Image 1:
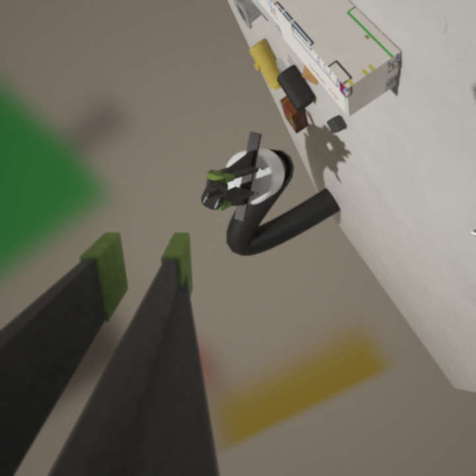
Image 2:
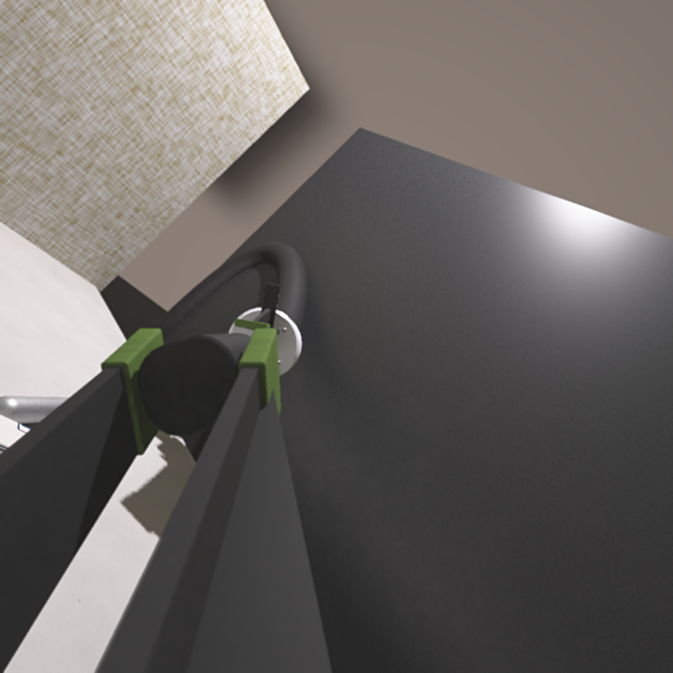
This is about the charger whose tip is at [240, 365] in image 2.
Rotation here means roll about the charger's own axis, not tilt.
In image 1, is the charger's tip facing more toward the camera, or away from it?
toward
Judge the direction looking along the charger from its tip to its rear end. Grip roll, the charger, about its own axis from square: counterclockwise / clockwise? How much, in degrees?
clockwise, 17°
